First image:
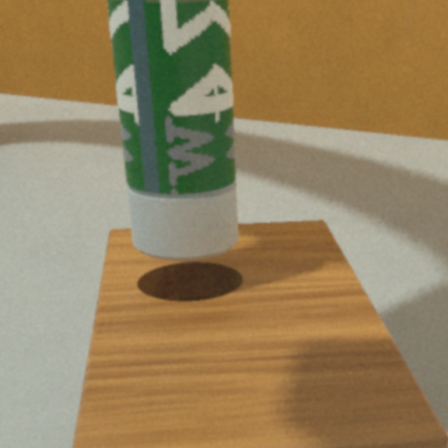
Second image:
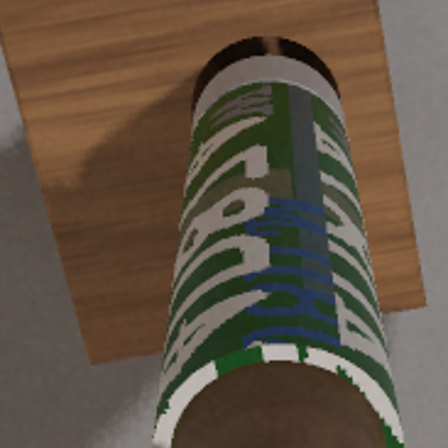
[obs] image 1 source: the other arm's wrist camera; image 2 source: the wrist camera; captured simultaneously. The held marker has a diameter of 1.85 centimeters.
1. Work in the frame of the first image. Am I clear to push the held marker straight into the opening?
Yes. It's lined up and straight, so push it straight in.
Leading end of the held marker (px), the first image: [186, 244]
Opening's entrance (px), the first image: [190, 280]
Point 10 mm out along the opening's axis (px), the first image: [186, 227]
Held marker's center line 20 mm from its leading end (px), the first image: [178, 128]
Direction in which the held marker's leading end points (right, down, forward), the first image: [-0.01, 0.88, 0.48]
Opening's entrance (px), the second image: [266, 108]
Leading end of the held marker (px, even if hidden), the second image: [269, 125]
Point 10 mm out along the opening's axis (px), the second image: [267, 134]
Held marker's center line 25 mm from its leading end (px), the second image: [271, 201]
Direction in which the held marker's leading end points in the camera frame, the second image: [-0.07, -0.40, 0.91]
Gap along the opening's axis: 0.69 cm
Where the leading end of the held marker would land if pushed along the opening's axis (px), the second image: [268, 107]
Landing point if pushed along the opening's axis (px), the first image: [189, 280]
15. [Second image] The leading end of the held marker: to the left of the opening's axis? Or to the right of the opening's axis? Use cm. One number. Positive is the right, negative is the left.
0.03
